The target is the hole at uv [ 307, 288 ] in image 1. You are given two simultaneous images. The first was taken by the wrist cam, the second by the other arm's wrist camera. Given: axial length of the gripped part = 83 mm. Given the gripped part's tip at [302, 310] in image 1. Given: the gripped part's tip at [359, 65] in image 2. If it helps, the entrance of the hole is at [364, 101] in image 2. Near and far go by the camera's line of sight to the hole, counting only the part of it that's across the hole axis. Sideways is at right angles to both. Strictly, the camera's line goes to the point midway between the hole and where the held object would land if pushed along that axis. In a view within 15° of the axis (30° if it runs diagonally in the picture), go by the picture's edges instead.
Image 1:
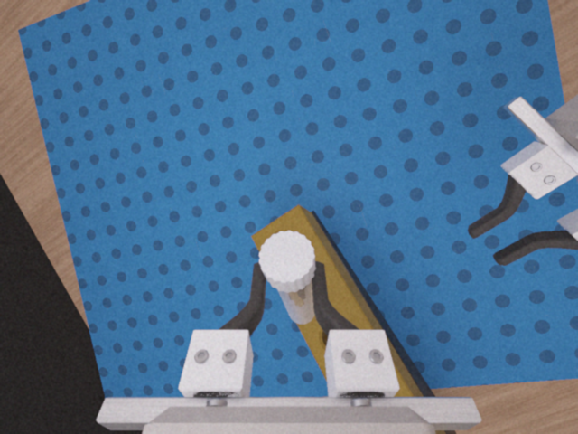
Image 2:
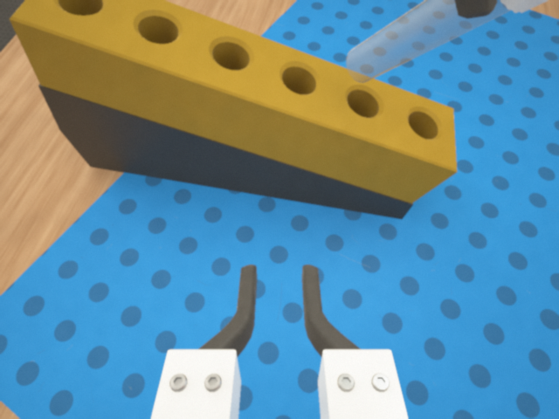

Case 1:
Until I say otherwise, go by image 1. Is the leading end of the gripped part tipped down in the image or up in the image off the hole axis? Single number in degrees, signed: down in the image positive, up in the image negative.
15

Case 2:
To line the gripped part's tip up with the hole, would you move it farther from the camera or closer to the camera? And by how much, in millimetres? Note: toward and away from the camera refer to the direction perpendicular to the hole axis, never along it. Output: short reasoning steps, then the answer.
Image 1: leading end at [302, 310], hole at [307, 288]
Image 2: leading end at [359, 65], hole at [364, 101]
Let g be the gap along the axis, d the offset away from image 1's camera, and s the offset downward in image 1
s ≈ 10.4 mm
In image 1 it looks 8.3 mm out along the axis: 0.27 g + 0.96 d - 0.1 s = 8.3
In image 2 it looks 11.3 mm out along the axis: 0.77 g + 0.61 d - 0.21 s = 11.3
Solving: g = 12.6 mm, d = 6.2 mm
Answer: closer, 6.2 mm

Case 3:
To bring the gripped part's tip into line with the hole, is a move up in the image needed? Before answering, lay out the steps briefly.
Leading end at [302, 310], hole at [307, 288]
Gap along the axis ≈ 12.6 mm
Pushed straight in, it lands at [307, 307]
Its miss has a component of 16.4 px down in the image
Scale that way ≈ 1.58 px/mm
Offset = 16.4 / 1.58 = 10.4 mm
Answer: yes

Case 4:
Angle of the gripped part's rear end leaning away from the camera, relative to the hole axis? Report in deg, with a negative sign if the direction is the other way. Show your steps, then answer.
Leading end at [302, 310]
50 mm back along its center line: [294, 284]
If it were straight, that would be at [272, 329]
The difference has a component of 35.6 px closer to the camera
At about 2.07 px/mm, that's 35.6 / 2.07 = 17.2 mm
Its rear end leans asin(17.2 / 50) = 20° that way, so its leading end points farther from the camera
Answer: -20
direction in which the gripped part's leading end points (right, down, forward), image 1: [0.11, 0.52, 0.85]
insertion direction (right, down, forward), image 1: [0.31, 0.14, 0.94]
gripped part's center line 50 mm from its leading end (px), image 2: [449, 13]
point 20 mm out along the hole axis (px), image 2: [386, 71]
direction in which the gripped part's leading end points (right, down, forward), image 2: [-0.41, -0.02, 0.91]
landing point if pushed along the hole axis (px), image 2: [347, 84]
